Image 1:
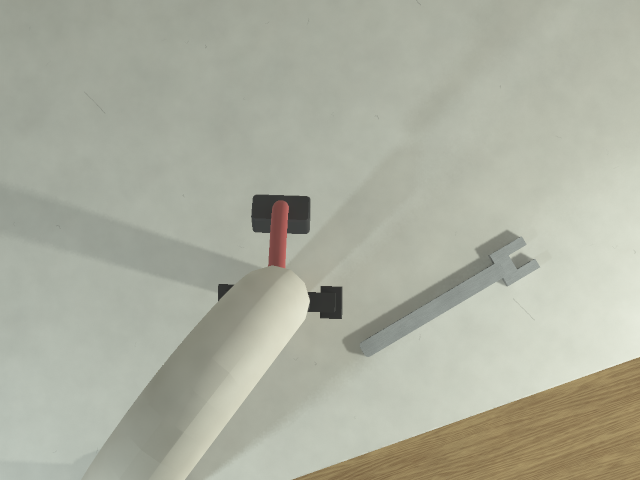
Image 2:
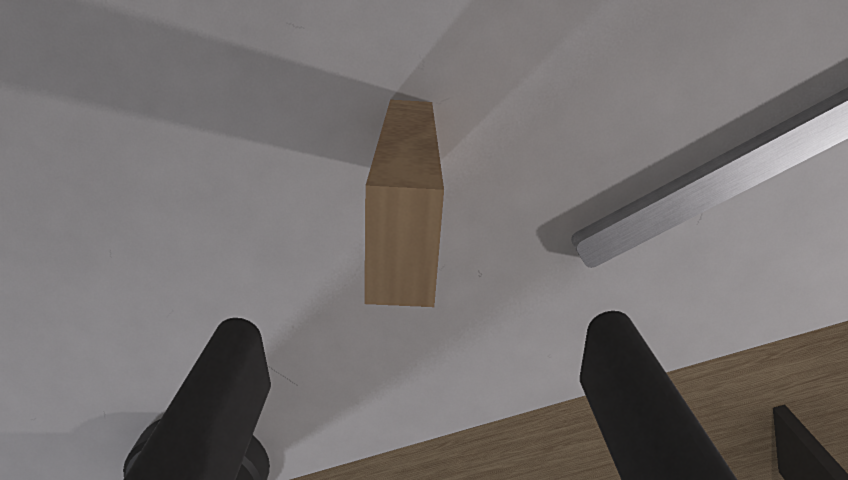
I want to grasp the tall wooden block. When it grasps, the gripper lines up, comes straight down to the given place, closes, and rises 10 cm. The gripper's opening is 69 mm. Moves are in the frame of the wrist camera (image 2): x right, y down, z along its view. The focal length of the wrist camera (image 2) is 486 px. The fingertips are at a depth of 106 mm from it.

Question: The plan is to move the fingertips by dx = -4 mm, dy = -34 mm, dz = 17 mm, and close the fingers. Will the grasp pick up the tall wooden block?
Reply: No.
